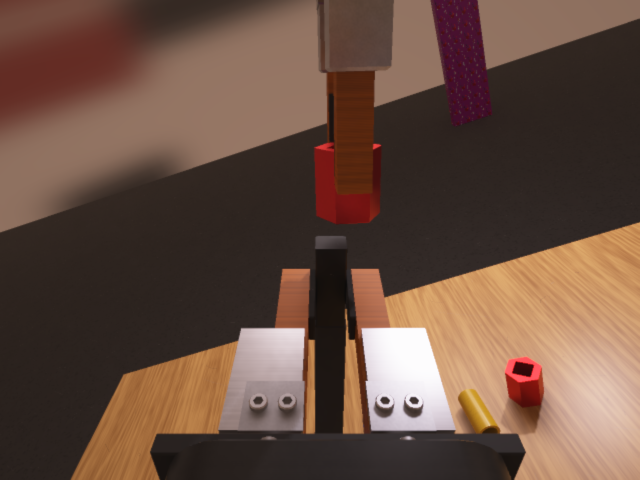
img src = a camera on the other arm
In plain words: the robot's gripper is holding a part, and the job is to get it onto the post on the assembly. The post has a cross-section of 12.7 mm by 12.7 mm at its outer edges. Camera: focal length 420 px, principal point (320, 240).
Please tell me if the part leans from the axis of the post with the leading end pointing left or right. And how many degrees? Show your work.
Leading end at (348, 214)
10 mm back along its center line: (348, 190)
If it were straight, that would be at (349, 190)
The difference has a component of 0.7 px left
At about 2.55 px/mm, that's 0.7 / 2.55 = 0.3 mm
Its back end leans asin(0.3 / 10) = 2° that way, so its leading end points right
Answer: Right, 2°

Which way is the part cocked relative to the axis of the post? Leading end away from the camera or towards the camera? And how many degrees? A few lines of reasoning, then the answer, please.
If it were straight, the part would be seen about 69° from end-on
It's seen about 72° from end-on
Its back end leans 72 - 69 = 3° away from the camera, so its leading end points towards the camera
Answer: Towards, 3°

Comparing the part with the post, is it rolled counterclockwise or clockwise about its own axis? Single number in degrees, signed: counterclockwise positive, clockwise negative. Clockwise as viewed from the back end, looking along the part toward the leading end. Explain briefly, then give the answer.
Across its leading end, its midline runs from (323, 211) to (374, 217)
Matched to the post, that would run from (320, 215) to (376, 214)
So it's rolled about 25° clockwise
Answer: -25

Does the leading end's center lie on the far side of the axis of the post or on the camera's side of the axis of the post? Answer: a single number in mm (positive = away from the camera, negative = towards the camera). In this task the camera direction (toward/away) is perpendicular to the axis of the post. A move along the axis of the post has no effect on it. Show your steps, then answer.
Leading end at (348, 214), post at (330, 242)
Gap along the axis ≈ 11.0 mm
Pushed straight on, it lands at (347, 239)
Its miss has a component of 3.1 px away from the camera
Scale that way ≈ 1.01 px/mm
Offset = 3.1 / 1.01 = 3.1 mm
Answer: 3.1
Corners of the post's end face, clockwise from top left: (315, 236), (345, 236), (347, 249), (315, 249)
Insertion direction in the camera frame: [0.00, 0.91, 0.41]
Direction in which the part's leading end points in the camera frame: [0.03, 0.93, 0.36]
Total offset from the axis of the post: 7.4 mm
